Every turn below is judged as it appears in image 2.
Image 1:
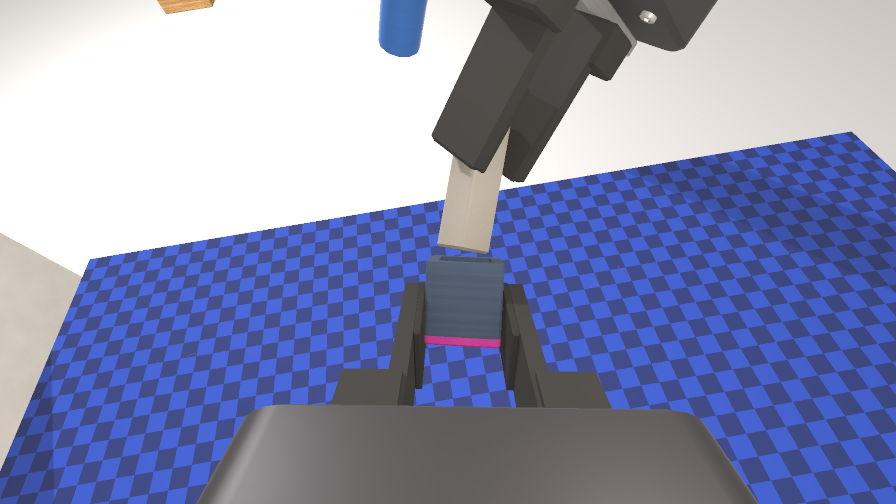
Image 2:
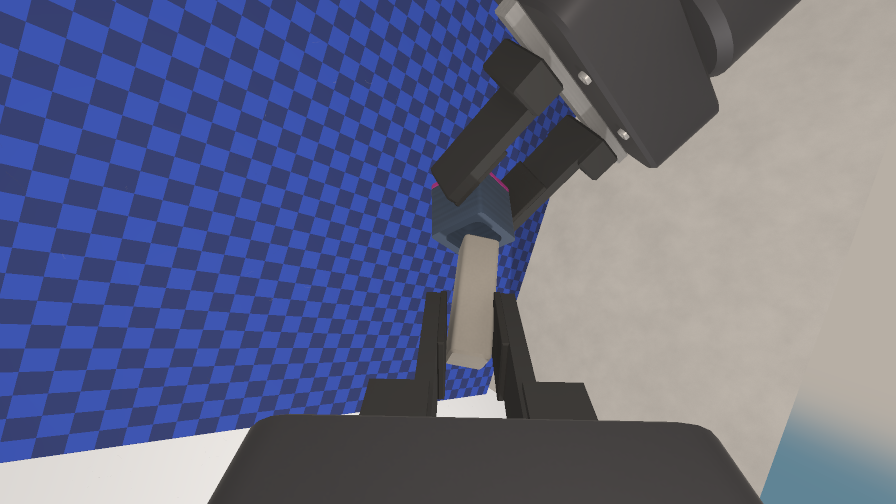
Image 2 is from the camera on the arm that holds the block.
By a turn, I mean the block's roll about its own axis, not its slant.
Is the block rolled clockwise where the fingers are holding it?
yes
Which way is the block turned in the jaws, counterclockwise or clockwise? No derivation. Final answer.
clockwise
